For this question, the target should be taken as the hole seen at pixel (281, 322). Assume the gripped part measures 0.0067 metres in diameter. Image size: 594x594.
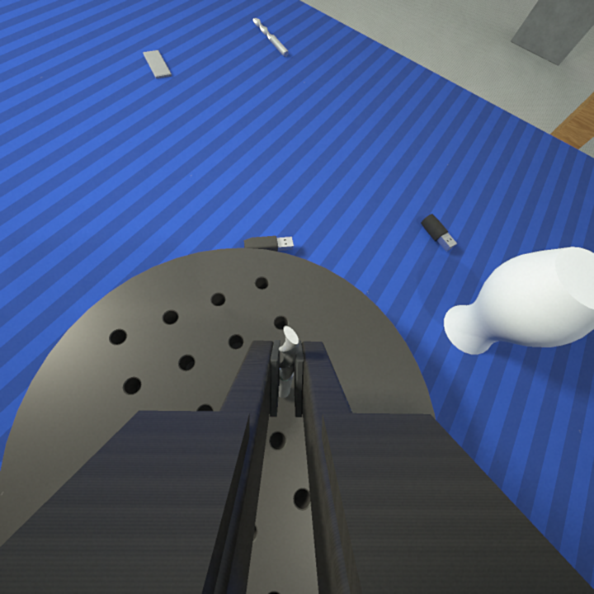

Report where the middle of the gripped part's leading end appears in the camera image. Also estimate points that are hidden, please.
(282, 391)

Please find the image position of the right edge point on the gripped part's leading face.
(288, 391)

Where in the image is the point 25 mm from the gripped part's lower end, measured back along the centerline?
(285, 376)

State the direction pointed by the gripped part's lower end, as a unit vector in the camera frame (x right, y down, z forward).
[-0.07, 0.52, 0.85]

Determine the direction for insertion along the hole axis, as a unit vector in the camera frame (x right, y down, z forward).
[-0.13, 0.38, 0.91]

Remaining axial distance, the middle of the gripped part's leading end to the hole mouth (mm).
2.0 mm

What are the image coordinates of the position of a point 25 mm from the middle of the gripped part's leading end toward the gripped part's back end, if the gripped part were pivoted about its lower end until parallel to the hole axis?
(288, 385)

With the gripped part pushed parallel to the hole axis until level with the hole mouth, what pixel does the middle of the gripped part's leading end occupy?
(282, 391)

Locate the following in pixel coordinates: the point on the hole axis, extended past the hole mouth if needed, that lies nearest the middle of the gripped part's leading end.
(281, 321)

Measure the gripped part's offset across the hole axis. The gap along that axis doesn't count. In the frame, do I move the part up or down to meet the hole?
up

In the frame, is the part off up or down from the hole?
down

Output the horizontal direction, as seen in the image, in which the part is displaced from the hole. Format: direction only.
right

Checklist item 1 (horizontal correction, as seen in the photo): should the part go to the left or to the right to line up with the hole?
Left

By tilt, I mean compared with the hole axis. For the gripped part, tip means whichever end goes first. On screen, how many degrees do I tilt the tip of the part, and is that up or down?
9°, up

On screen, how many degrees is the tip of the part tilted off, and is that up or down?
9°, down

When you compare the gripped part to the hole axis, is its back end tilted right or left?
Left

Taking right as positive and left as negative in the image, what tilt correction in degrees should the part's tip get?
-3°

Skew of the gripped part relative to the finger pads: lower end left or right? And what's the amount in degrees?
2 degrees left
